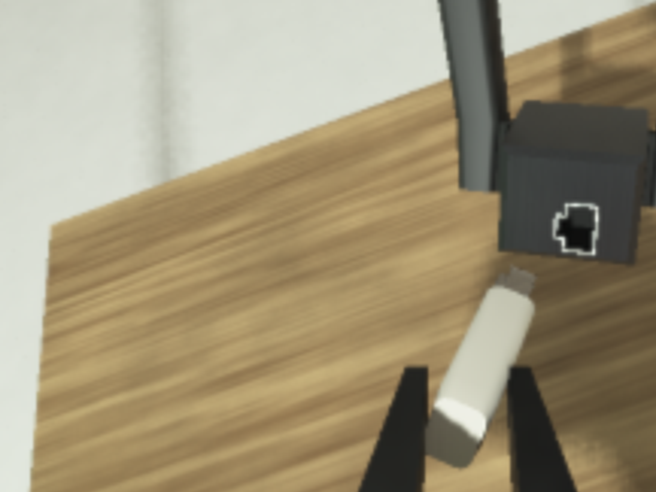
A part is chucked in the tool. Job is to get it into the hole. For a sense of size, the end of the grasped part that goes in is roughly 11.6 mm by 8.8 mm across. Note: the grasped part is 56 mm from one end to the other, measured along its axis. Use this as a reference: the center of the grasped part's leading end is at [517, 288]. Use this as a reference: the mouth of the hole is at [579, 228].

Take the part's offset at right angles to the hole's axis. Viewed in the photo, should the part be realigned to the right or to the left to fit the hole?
Right

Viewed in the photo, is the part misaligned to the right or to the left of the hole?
Left

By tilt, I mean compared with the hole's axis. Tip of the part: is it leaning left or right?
Right.

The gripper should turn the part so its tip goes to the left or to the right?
So the tip goes to the left.

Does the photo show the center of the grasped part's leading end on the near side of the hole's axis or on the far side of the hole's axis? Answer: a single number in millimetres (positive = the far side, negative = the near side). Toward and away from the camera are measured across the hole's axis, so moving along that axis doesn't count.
18.5

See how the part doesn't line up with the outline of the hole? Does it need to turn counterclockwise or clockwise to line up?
counterclockwise

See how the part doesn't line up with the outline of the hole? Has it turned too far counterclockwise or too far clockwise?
clockwise

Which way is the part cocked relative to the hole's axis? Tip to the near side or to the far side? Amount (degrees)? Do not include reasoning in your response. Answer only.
4° to the near side

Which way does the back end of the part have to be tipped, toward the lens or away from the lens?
Toward the lens
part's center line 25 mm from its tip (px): [493, 343]
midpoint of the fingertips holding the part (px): [467, 384]
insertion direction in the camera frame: [0.21, -0.39, 0.90]
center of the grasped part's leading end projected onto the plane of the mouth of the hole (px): [520, 279]
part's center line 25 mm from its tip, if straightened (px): [501, 340]
